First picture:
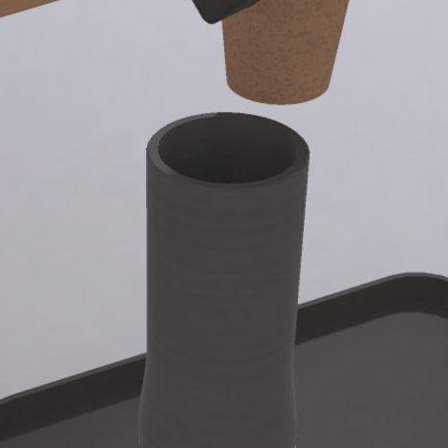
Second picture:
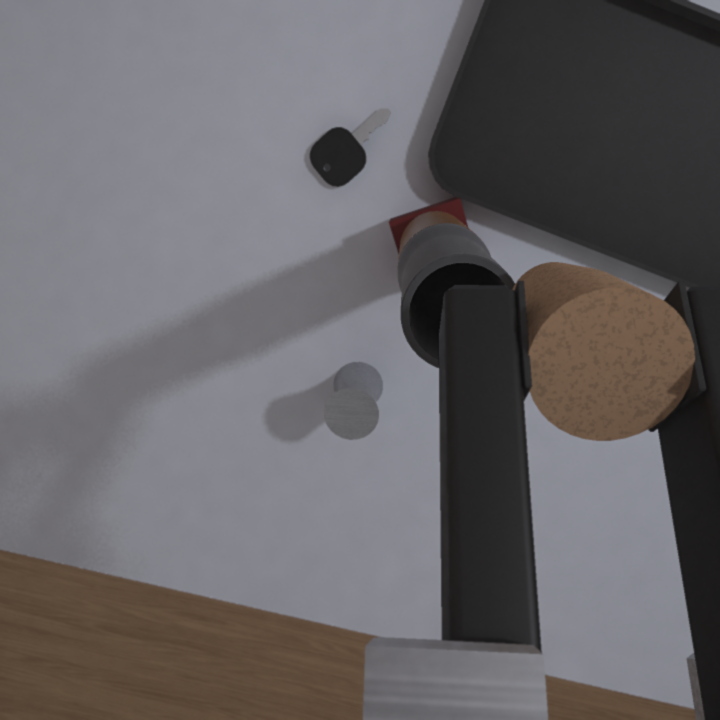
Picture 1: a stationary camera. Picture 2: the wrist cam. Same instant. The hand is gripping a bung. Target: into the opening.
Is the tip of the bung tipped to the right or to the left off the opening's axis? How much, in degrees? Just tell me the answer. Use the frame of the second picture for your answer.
1 degree right
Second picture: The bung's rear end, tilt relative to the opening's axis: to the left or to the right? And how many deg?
1 degree left
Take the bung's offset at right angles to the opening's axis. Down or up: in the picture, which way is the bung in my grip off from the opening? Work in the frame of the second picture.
up
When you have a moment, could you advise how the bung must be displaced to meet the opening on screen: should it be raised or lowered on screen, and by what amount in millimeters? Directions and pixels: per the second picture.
Lowered, 4.0 mm
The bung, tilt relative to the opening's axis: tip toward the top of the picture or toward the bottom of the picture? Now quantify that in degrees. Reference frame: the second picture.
1 degree up
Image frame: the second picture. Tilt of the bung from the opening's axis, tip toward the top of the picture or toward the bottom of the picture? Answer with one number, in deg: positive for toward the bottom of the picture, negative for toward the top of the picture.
-1
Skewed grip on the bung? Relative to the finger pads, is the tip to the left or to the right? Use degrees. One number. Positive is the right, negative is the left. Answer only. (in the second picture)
1
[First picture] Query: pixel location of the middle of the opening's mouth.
(227, 148)
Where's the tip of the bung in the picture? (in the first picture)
(277, 80)
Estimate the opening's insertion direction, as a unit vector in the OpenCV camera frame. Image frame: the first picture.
[0.08, 0.85, 0.52]
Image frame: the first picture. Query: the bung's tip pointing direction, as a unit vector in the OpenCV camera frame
[0.08, 0.83, 0.55]
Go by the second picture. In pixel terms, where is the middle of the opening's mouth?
(461, 314)
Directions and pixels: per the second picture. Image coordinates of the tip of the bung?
(551, 303)
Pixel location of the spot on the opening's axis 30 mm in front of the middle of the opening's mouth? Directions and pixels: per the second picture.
(473, 348)
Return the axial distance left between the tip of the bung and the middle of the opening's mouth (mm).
4.8
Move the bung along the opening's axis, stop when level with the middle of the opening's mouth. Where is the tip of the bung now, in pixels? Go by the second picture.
(546, 299)
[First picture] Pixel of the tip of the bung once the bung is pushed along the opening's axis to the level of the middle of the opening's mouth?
(276, 103)
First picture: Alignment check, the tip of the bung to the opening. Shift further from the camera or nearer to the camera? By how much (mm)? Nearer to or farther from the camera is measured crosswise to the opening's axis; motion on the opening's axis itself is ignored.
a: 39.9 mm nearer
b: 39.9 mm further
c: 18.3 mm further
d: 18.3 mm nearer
d
